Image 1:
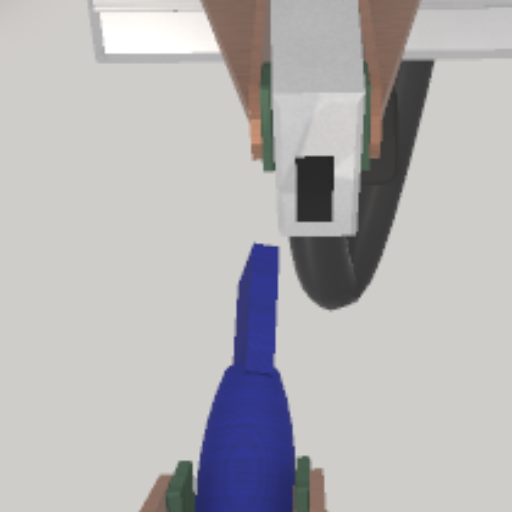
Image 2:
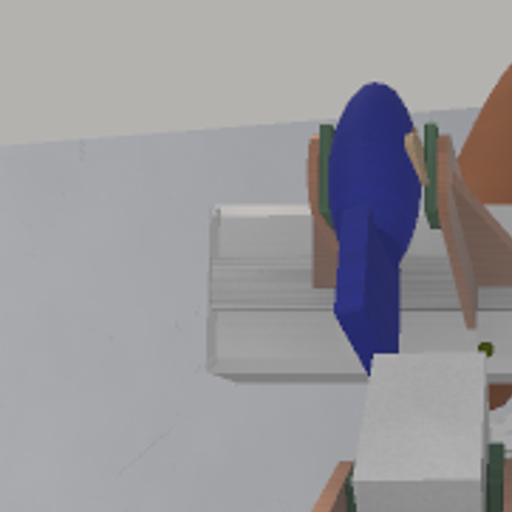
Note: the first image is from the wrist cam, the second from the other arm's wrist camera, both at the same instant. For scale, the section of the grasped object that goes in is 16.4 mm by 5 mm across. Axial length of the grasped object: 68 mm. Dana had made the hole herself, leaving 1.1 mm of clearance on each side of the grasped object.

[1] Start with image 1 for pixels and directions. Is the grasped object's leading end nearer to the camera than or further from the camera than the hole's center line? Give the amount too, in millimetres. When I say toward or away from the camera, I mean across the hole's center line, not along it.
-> further, 5 mm

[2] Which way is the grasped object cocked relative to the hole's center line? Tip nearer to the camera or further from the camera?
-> nearer

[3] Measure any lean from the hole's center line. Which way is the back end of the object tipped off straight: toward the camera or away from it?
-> The back end is tipped away from the camera.

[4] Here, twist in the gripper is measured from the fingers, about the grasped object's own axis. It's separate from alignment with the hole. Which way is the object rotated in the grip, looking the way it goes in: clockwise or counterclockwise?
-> clockwise

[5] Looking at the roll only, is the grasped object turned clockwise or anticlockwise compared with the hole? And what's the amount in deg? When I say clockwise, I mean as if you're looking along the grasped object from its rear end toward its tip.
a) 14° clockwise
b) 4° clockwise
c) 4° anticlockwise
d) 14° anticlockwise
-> a

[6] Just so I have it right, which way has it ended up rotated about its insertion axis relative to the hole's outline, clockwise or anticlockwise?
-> Clockwise
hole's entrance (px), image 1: (314, 190)
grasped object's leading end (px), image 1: (258, 264)
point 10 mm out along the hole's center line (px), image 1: (316, 230)
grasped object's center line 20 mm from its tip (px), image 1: (253, 359)
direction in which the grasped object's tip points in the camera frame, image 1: [0.03, -0.93, 0.37]
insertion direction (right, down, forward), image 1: [-0.03, -0.86, 0.51]
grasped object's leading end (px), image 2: (367, 345)
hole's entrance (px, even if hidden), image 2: (433, 424)
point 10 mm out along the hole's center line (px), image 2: (437, 384)
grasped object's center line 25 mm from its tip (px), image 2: (372, 245)
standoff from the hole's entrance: 14 mm
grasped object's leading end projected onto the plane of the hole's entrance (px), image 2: (357, 400)
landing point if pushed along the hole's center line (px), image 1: (258, 209)
